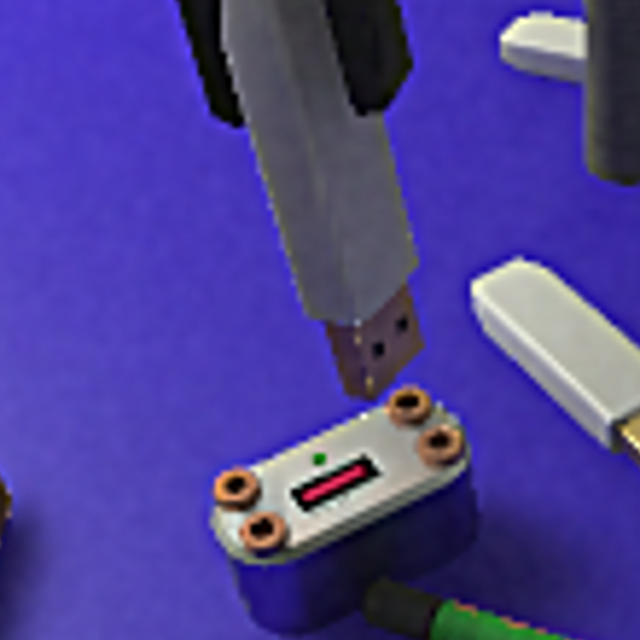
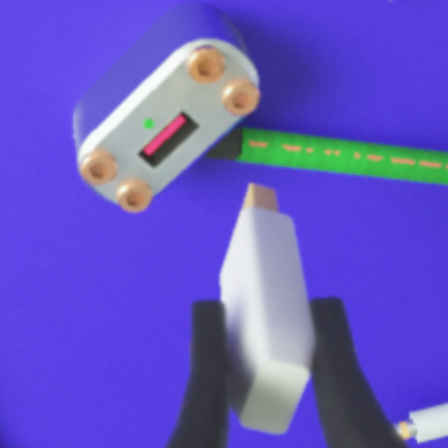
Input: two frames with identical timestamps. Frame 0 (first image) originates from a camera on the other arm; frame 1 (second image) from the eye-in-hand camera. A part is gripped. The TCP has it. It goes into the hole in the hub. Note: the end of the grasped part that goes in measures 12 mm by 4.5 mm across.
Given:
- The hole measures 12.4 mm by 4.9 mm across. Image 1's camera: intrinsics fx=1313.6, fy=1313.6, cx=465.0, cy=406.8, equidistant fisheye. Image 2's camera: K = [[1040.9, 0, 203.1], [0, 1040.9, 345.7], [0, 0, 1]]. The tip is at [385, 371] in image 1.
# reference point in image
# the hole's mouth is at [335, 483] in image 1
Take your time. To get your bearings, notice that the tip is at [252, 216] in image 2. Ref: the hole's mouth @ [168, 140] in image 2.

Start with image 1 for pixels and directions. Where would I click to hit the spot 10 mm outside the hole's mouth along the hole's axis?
[323, 436]

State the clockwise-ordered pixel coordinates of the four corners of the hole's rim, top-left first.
[289, 491], [366, 454], [381, 475], [304, 513]

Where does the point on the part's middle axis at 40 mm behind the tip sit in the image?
[304, 78]

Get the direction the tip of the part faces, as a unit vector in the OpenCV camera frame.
[0.19, 0.78, 0.60]

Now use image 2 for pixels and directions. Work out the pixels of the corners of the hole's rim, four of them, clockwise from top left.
[136, 154], [182, 109], [200, 126], [154, 169]

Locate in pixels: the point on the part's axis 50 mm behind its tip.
[271, 381]

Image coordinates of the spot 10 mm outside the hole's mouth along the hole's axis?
[175, 167]

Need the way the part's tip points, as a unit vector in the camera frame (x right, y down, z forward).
[-0.01, -0.54, 0.84]

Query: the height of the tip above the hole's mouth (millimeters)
25.8 mm

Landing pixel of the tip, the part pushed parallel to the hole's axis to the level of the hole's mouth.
[227, 143]

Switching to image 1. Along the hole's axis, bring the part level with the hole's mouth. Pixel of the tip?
[409, 502]

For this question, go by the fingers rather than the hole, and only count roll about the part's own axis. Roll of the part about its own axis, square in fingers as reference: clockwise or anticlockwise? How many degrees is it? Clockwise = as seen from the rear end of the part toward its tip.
Clockwise, 17°

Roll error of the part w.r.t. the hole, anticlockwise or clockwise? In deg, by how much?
Anticlockwise, 30°

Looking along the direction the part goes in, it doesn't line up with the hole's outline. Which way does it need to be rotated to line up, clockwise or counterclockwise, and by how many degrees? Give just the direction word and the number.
clockwise 30

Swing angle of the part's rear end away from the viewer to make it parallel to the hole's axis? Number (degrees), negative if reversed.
-10

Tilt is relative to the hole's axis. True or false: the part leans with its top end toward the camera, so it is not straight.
False

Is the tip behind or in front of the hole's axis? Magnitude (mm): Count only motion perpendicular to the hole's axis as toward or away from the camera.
In front, 6.3 mm

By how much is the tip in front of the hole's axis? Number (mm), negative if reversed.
6.3

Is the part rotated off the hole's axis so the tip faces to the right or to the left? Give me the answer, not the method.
Right

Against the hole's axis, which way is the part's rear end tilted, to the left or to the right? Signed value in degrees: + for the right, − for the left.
-4

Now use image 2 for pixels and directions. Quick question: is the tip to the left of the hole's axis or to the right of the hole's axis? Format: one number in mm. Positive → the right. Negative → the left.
10.5

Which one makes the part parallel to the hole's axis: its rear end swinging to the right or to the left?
Right

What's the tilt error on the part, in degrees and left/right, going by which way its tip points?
6° right

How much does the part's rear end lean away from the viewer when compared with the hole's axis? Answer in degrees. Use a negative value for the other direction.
-9
